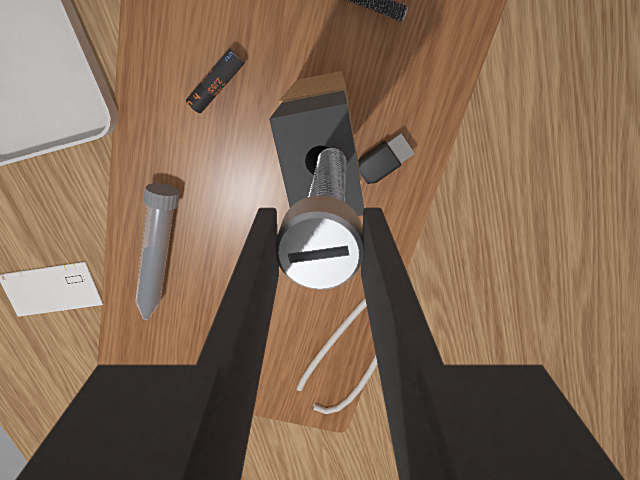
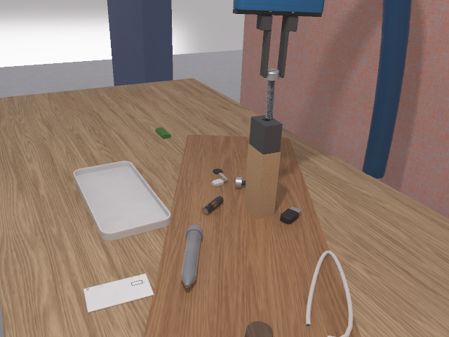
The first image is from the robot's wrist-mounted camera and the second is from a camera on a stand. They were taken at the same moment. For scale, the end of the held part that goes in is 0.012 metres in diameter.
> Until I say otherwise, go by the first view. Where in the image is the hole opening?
(320, 161)

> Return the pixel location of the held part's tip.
(332, 161)

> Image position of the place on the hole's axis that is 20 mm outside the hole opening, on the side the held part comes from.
(319, 174)

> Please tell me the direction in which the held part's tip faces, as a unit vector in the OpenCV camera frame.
[0.07, -0.46, 0.89]

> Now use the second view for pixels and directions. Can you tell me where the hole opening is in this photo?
(266, 119)

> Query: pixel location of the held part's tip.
(269, 117)

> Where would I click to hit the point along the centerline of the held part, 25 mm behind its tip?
(270, 103)

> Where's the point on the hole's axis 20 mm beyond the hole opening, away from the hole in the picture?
(267, 107)

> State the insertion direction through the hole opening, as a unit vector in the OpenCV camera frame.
[-0.04, 0.89, 0.45]

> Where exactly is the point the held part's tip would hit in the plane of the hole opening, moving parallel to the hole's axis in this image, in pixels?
(268, 119)

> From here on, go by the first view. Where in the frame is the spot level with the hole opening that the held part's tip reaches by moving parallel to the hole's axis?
(332, 159)

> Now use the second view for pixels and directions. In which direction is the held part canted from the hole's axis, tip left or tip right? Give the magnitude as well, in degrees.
1.2° right

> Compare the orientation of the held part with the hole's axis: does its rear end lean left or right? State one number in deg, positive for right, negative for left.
-1.2

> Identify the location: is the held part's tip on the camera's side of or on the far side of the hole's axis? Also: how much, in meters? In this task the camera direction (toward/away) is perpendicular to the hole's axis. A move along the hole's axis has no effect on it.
0.0022 m to the far side

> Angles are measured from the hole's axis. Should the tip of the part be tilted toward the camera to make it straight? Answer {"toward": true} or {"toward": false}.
{"toward": true}

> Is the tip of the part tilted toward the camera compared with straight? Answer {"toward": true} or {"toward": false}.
{"toward": false}
